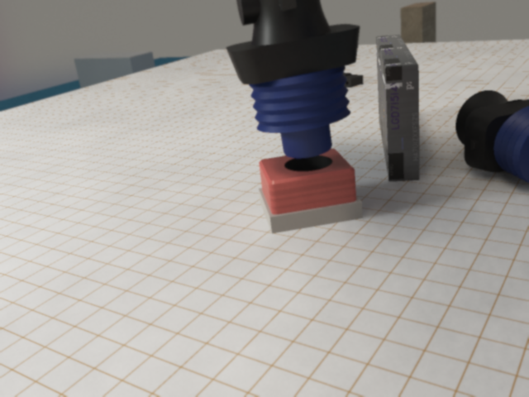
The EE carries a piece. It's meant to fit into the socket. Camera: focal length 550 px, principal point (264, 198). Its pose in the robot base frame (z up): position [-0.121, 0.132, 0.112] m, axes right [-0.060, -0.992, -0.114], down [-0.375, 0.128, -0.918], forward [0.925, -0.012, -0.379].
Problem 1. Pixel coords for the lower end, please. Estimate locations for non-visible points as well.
(308, 150)
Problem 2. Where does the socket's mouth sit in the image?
(308, 163)
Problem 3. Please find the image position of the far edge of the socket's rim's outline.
(307, 155)
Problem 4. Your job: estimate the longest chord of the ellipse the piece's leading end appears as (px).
47 px
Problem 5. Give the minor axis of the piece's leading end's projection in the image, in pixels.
14 px
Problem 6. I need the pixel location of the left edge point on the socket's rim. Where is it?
(284, 165)
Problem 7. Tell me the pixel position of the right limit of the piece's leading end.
(331, 146)
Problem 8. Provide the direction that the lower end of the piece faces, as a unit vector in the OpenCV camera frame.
[0.17, 0.92, 0.36]
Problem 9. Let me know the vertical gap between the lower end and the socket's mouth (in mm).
8.2 mm
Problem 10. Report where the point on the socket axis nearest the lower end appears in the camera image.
(306, 146)
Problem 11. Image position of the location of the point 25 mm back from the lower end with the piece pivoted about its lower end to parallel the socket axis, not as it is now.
(303, 97)
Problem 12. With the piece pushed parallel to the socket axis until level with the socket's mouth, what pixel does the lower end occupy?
(309, 166)
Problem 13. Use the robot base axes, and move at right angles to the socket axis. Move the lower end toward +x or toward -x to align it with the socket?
+x
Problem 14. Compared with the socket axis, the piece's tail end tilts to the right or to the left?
left
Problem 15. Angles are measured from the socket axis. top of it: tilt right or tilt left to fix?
right
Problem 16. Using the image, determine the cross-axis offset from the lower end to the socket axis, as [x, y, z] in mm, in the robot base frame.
[5.5, -0.2, 0.0]
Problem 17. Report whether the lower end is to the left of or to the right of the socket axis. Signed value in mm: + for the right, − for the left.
0.4
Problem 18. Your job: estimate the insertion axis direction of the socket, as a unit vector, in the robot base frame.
[0.00, 0.00, -1.00]
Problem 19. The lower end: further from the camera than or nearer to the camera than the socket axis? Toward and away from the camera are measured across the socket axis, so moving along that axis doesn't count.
nearer
